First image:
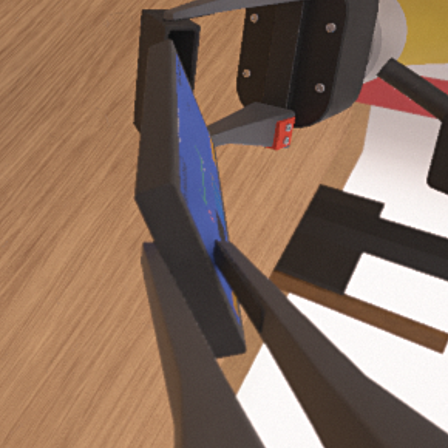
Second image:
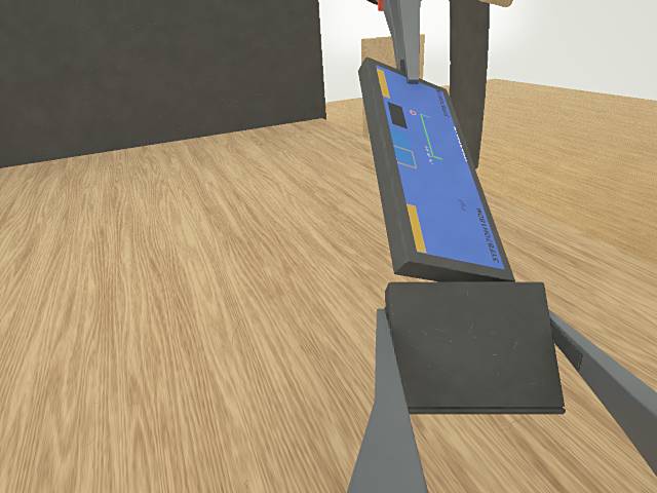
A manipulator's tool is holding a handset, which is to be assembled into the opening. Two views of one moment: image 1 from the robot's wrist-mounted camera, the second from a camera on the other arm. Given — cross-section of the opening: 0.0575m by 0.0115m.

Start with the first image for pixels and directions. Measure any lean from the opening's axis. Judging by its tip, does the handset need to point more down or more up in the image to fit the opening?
down
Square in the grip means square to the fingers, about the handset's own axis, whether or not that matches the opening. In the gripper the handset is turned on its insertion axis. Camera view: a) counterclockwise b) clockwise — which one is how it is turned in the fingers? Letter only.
a
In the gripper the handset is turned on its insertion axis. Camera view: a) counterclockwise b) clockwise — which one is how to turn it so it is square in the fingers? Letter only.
b
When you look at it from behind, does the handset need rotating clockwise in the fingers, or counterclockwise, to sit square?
clockwise
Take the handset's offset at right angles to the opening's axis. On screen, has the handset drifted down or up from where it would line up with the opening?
Down
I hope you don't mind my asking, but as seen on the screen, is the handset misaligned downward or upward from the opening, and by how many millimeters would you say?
Downward, 1.7 mm
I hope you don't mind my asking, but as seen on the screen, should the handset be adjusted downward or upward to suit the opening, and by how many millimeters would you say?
Upward, 1.7 mm
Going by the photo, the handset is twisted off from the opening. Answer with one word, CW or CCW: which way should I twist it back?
CW
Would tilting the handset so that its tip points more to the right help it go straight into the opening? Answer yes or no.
no
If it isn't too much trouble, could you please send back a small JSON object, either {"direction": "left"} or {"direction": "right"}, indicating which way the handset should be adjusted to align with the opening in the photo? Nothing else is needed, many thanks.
{"direction": "left"}
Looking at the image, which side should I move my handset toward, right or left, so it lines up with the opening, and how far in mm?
Left, 2.0 mm
